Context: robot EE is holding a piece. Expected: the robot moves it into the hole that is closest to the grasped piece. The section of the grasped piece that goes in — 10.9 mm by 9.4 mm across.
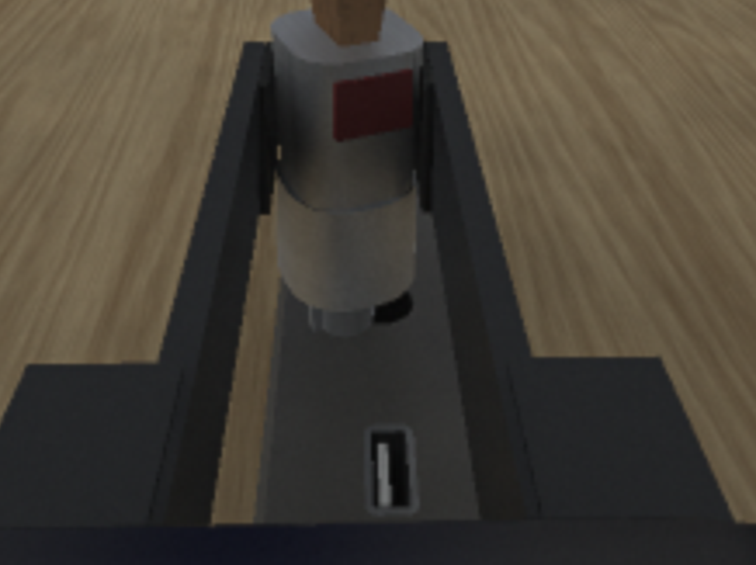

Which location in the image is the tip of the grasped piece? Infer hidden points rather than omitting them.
(345, 318)
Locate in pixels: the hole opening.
(381, 301)
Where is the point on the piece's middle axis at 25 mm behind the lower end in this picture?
(345, 178)
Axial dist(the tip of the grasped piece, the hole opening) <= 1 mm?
Yes
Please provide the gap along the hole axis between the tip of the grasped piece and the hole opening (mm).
0.2
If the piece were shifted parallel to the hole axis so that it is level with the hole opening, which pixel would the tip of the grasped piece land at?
(345, 319)
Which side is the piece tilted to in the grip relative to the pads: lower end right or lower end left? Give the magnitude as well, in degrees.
0°
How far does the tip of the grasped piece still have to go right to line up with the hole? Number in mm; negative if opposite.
6.0
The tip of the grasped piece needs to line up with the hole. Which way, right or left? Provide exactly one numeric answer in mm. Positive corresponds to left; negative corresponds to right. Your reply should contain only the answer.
-6.0
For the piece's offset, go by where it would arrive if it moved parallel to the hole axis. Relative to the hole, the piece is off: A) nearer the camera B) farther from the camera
A
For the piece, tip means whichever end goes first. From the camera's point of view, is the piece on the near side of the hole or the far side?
The near side.
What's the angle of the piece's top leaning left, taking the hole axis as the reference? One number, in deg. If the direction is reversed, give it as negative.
0
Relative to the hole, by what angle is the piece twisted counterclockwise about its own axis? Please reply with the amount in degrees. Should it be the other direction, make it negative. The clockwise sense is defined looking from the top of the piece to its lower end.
22
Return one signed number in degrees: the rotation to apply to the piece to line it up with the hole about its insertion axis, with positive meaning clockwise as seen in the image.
22
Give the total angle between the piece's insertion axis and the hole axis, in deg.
0
